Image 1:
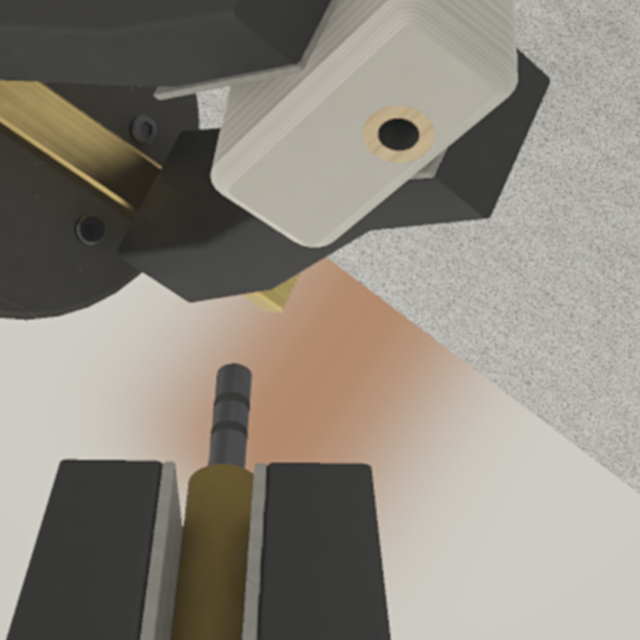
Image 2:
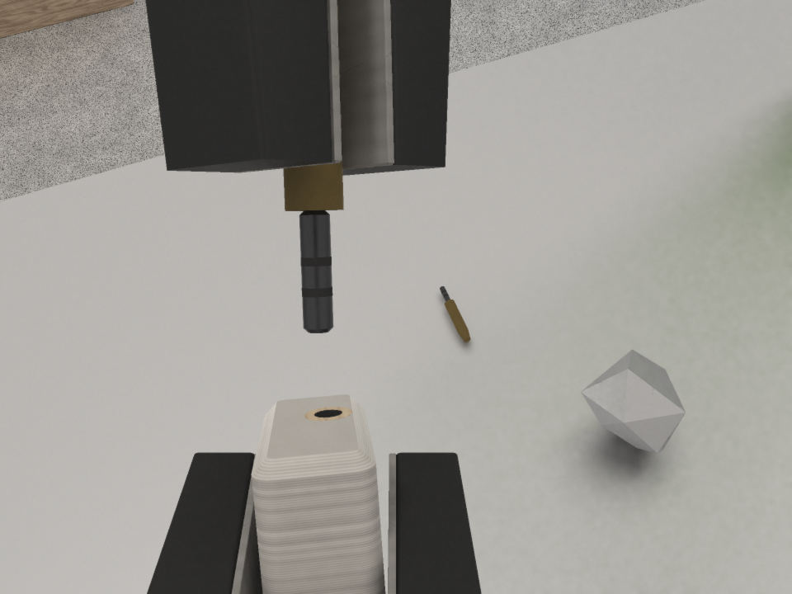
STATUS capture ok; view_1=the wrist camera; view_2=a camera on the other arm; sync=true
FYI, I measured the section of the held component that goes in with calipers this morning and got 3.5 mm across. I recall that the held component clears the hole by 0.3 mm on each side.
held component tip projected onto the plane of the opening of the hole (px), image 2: (329, 467)
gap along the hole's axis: 16 mm
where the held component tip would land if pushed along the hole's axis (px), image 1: (254, 256)

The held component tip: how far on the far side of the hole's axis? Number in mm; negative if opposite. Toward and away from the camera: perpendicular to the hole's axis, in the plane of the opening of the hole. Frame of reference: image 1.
19

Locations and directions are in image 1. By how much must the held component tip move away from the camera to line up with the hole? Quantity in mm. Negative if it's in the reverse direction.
-19

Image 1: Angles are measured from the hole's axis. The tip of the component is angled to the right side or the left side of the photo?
It is angled to the left side.

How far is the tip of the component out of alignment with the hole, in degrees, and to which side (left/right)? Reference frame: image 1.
3.5 degrees, left
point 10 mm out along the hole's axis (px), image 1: (394, 201)
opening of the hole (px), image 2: (328, 413)
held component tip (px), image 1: (234, 371)
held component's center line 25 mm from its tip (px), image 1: (215, 591)
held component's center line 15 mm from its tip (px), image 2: (314, 201)
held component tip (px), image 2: (318, 331)
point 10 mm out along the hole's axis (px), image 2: (322, 347)
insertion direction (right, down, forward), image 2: [0.07, 0.99, 0.14]
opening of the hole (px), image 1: (398, 134)

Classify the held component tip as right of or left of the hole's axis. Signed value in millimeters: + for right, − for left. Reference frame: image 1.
-13

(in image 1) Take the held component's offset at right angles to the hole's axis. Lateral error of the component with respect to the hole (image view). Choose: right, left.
Left

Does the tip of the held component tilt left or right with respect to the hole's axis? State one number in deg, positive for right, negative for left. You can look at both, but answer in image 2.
-2.7

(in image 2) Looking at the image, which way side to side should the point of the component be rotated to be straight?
Right

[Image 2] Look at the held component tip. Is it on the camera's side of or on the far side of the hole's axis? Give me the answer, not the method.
camera's side

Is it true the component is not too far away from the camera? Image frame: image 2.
Yes

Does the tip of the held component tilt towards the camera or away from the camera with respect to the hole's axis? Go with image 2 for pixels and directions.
towards

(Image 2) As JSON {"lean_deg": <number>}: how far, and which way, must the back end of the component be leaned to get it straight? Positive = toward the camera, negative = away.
{"lean_deg": 2.2}
